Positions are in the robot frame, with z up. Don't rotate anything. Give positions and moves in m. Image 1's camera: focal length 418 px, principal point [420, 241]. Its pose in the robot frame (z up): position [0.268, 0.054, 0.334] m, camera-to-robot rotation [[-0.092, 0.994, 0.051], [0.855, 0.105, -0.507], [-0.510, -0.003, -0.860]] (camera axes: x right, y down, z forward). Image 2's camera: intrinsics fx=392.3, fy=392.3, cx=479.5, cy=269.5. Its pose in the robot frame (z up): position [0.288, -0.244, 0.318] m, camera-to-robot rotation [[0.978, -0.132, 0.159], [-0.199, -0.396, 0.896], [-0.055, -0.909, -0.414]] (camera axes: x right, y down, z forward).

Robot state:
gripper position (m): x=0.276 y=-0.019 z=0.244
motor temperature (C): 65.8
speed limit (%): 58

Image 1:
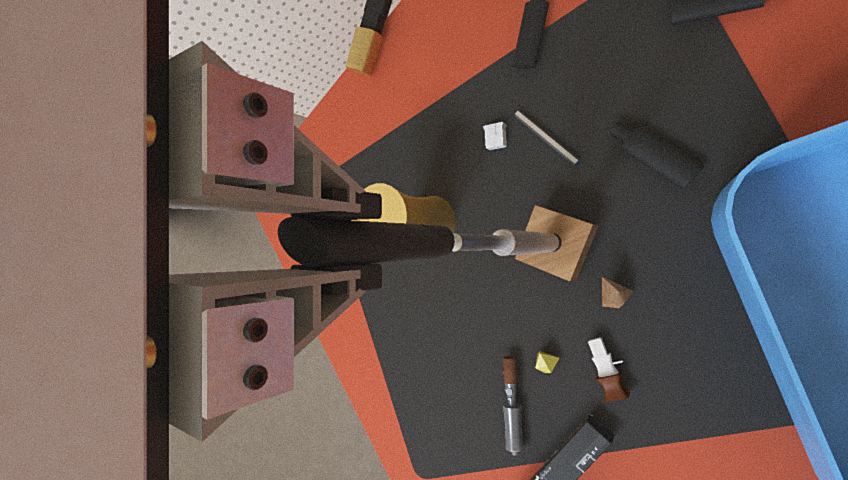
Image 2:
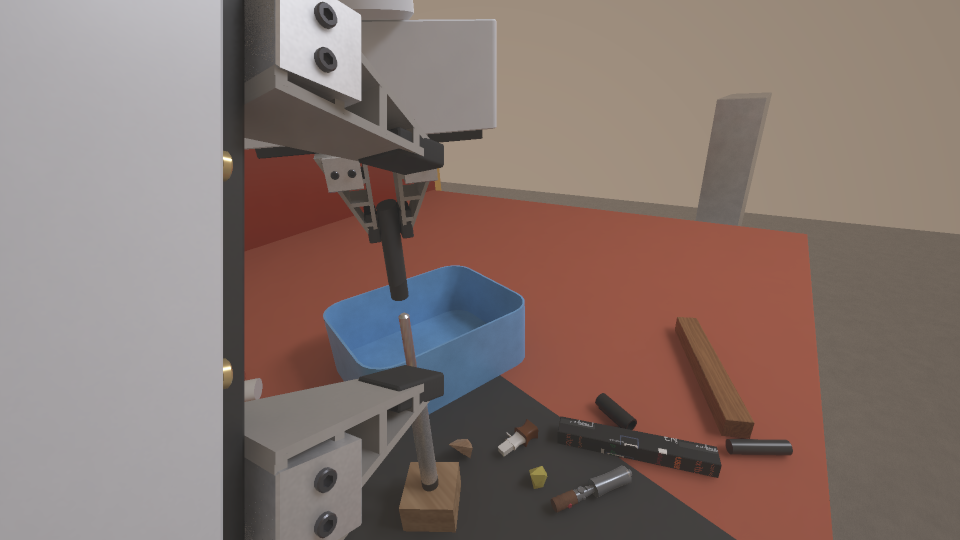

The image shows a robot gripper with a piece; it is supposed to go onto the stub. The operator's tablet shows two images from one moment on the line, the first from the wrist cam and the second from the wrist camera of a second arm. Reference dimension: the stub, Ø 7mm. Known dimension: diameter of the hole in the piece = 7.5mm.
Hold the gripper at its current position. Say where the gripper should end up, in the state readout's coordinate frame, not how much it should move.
x=0.276 y=-0.019 z=0.244
